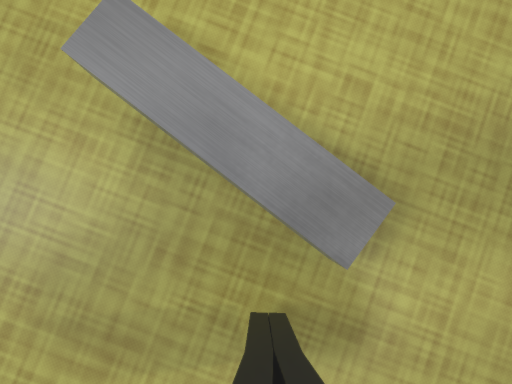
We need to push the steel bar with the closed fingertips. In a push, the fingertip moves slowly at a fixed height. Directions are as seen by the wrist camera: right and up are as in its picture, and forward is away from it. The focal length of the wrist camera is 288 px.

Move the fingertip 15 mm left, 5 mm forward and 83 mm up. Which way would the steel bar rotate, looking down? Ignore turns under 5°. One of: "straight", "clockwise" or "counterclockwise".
counterclockwise

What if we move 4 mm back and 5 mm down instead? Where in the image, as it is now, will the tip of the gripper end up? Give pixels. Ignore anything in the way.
(267, 359)

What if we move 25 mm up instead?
(267, 280)
